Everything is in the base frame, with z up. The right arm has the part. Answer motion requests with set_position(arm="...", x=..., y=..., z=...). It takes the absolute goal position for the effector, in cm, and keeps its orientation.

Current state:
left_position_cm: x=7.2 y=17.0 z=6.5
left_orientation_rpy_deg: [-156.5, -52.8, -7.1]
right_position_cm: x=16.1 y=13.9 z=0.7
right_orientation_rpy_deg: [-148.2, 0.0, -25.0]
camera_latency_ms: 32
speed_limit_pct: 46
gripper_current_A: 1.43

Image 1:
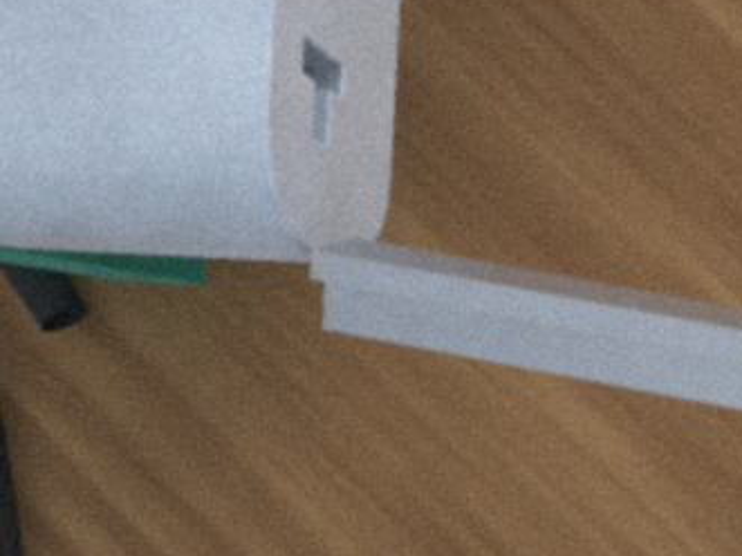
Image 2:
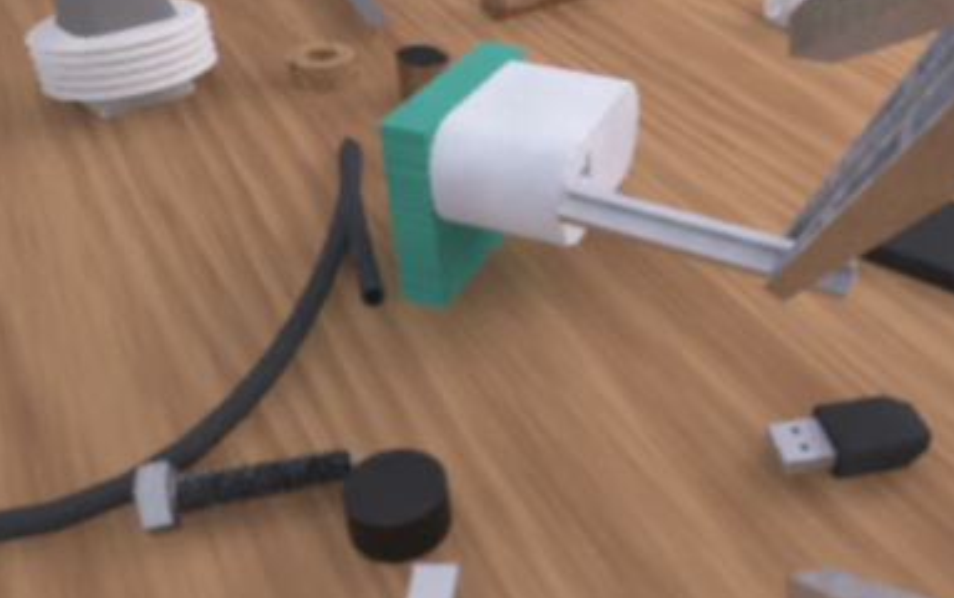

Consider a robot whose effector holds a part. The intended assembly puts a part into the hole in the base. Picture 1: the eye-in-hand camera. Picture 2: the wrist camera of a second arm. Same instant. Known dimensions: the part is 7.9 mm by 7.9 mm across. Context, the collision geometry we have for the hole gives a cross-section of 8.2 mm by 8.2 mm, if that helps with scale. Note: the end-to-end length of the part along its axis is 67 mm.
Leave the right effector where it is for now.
set_position(arm="right", x=16.1, y=13.9, z=0.7)
